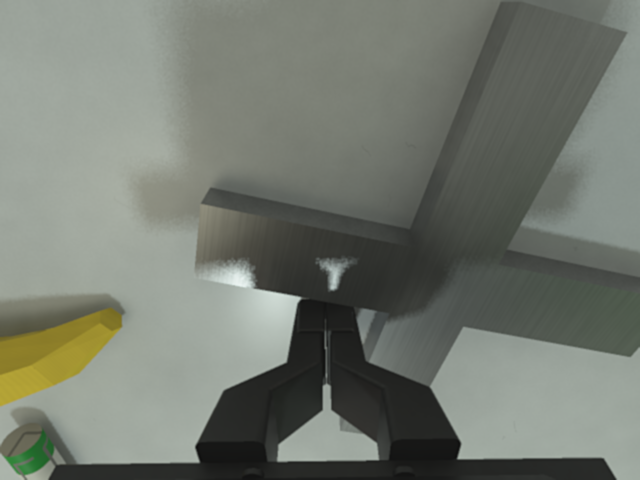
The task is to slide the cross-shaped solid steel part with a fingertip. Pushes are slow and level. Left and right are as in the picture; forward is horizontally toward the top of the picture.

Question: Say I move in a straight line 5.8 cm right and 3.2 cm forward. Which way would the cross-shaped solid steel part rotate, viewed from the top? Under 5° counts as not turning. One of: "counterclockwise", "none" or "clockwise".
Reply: none
